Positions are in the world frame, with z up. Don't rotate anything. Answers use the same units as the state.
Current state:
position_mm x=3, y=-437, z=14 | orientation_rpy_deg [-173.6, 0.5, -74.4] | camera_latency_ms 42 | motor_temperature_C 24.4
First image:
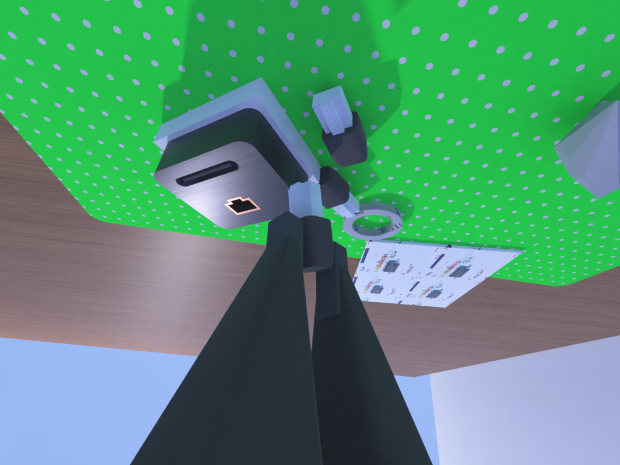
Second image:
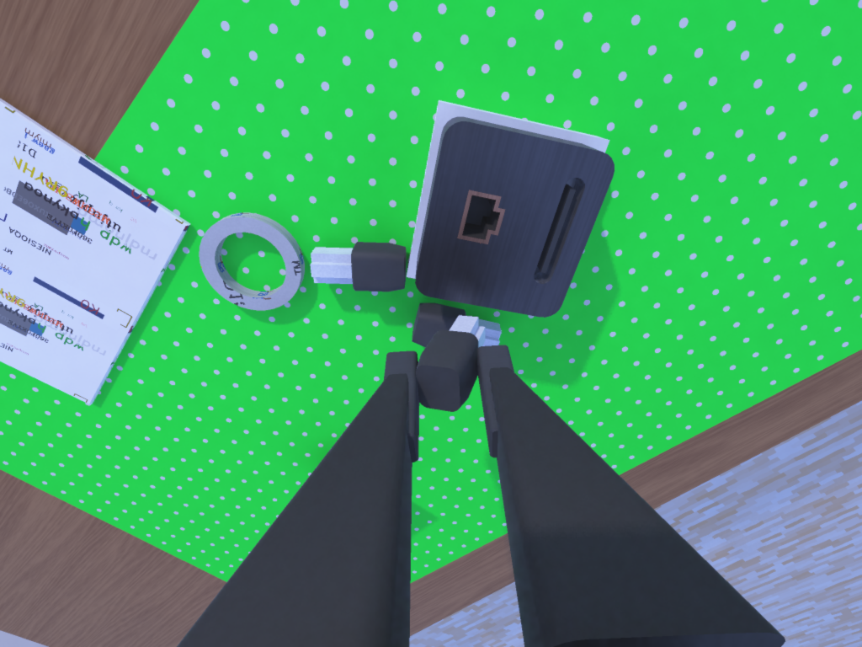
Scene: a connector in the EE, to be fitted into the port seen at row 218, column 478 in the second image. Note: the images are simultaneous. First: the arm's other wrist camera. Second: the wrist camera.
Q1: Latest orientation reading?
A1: [-173.6, 0.5, -74.4]
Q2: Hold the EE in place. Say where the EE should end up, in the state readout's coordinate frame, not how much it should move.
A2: x=3, y=-437, z=14
